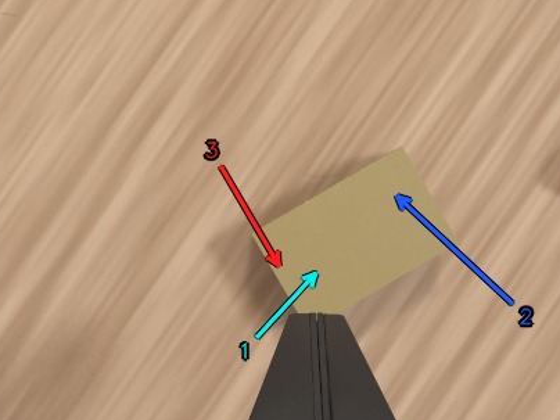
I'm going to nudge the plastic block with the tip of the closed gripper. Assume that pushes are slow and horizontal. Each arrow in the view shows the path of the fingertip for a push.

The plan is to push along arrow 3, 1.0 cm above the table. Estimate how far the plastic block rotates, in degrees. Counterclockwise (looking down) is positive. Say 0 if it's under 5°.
35
